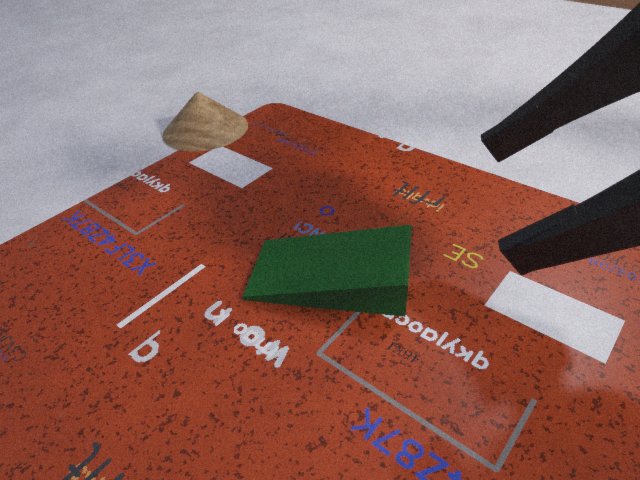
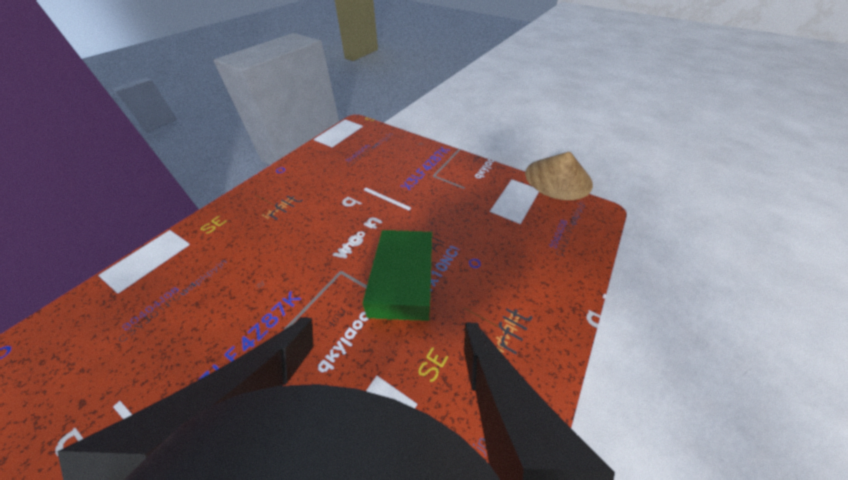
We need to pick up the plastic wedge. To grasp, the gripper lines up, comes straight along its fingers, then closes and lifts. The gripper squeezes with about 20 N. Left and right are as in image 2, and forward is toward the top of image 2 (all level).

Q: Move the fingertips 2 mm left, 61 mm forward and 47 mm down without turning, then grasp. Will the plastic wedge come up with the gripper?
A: Yes.

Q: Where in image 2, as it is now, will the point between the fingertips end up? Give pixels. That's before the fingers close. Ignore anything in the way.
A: [397, 283]
